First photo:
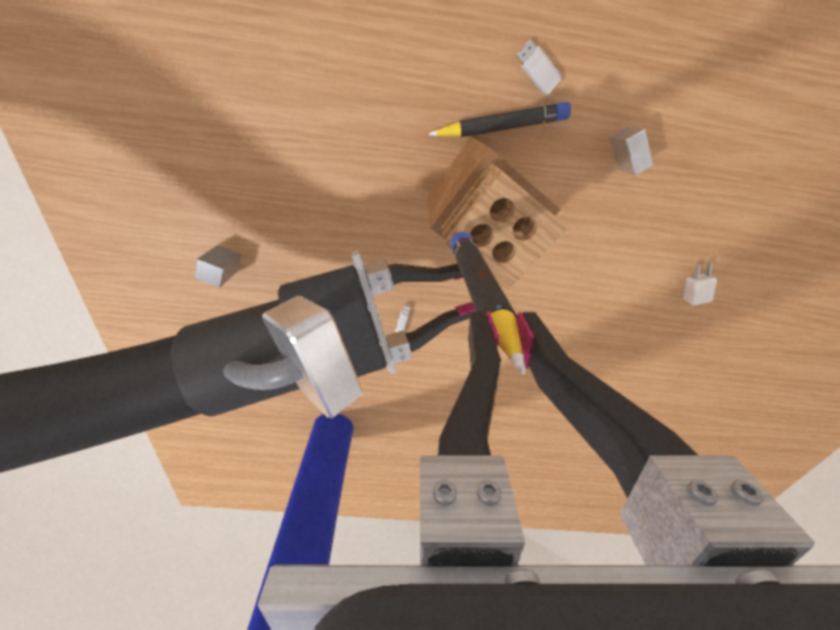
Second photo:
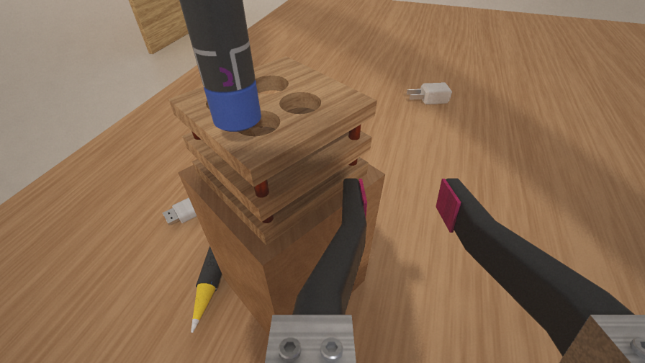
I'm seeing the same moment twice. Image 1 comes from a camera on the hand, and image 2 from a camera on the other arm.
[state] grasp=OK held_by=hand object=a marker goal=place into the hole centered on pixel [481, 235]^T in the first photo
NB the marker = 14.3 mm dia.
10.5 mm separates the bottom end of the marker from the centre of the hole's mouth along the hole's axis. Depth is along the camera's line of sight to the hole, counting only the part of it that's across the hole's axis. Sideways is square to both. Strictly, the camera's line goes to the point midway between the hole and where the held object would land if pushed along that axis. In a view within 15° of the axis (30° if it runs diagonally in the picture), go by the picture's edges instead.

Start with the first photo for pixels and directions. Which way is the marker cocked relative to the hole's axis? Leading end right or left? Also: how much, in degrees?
left, 3°

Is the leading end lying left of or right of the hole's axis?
left

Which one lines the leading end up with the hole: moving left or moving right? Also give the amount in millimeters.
right, 13.7 mm
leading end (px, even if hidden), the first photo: [461, 242]
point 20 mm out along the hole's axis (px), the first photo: [486, 246]
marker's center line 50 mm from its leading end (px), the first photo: [476, 272]
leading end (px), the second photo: [238, 120]
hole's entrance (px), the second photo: [257, 122]
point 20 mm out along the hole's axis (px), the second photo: [248, 69]
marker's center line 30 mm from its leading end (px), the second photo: [214, 12]
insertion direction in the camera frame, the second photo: [0.00, 0.71, 0.70]
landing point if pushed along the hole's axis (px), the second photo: [244, 147]
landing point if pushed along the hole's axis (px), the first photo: [459, 236]
